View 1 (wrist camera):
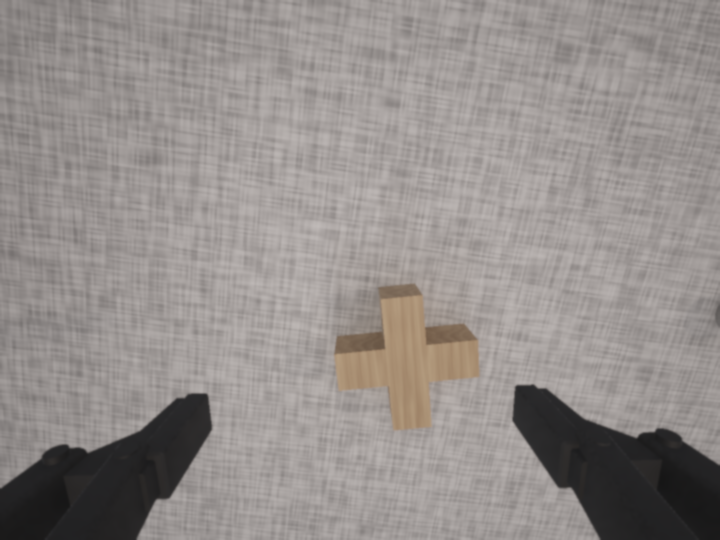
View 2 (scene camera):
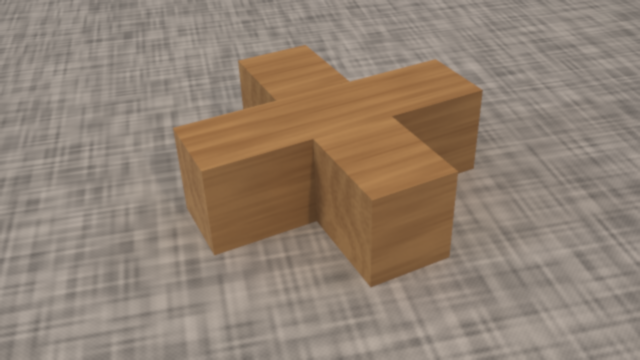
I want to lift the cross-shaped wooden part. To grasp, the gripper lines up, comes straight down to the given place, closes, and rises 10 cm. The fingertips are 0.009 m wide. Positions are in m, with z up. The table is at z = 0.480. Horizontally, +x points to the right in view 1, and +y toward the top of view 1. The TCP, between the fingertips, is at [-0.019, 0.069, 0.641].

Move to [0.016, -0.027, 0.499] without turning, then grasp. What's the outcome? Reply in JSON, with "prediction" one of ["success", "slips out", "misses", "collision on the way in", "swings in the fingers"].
{"prediction": "success"}
